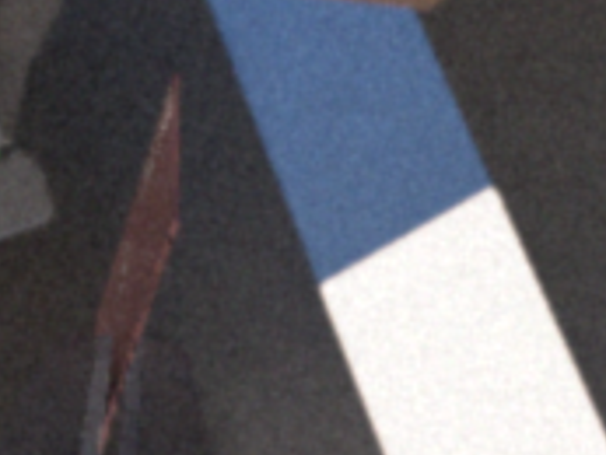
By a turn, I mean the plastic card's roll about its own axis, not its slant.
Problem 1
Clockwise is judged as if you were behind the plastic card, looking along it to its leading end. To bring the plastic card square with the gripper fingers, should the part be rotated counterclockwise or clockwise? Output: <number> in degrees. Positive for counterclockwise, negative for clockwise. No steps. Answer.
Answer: +11
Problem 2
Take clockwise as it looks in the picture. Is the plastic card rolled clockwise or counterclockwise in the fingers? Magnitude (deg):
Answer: Clockwise, 11°
